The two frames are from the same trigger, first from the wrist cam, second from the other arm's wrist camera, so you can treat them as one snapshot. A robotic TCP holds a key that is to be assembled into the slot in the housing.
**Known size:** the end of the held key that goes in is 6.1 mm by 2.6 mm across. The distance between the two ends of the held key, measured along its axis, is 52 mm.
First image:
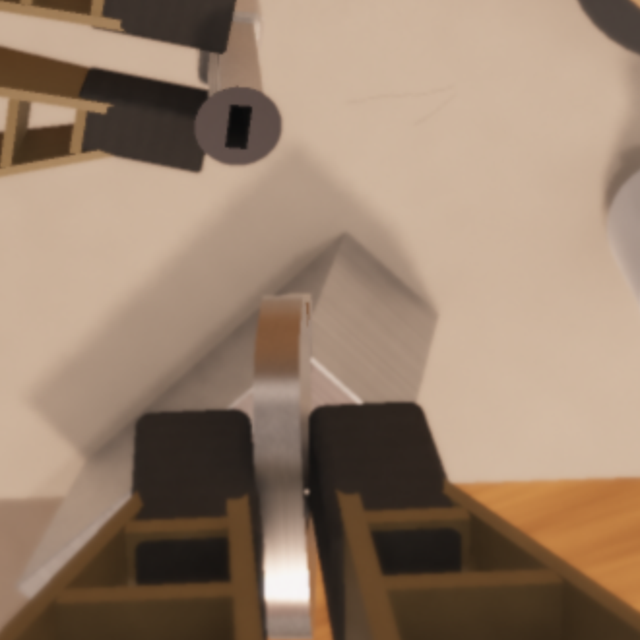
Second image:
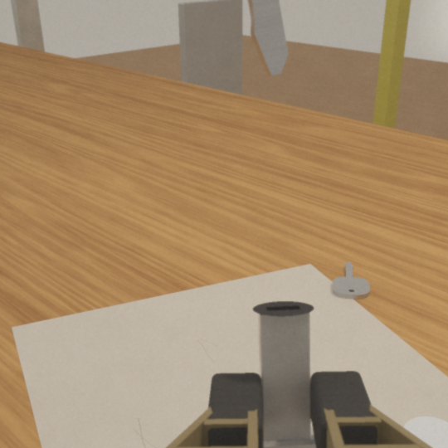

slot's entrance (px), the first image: (238,126)
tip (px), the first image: (300,301)
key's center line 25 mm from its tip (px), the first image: (293,395)
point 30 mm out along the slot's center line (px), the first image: (250,236)
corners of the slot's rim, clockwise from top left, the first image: (230,104), (252,106), (246,149), (224,147)
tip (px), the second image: (274,74)
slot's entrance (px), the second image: (283,308)
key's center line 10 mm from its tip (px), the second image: (263,18)
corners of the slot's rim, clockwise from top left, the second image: (265,307), (298,305), (301,309), (267,311)
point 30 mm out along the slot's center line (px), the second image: (280,151)
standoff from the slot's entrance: 44 mm
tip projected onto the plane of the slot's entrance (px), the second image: (278,302)
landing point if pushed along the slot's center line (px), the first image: (273,127)
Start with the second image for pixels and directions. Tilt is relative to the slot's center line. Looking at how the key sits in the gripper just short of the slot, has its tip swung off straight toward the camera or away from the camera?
Its tip has swung 9° away from the camera.
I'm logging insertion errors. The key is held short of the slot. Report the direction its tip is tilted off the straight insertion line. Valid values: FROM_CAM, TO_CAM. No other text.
FROM_CAM
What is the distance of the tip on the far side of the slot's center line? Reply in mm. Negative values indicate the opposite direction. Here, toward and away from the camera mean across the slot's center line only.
+5
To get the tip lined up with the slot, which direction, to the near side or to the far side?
near side
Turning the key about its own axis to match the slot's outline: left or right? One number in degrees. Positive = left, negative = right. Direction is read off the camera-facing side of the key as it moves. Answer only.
+10
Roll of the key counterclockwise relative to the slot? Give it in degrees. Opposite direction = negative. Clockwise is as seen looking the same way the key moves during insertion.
+10
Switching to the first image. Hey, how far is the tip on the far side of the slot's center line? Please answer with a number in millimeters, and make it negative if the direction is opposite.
+1
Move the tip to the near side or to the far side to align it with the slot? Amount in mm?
near side, 1 mm
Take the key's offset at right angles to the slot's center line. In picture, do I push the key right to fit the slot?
No
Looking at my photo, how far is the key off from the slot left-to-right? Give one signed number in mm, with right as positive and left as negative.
+5 mm
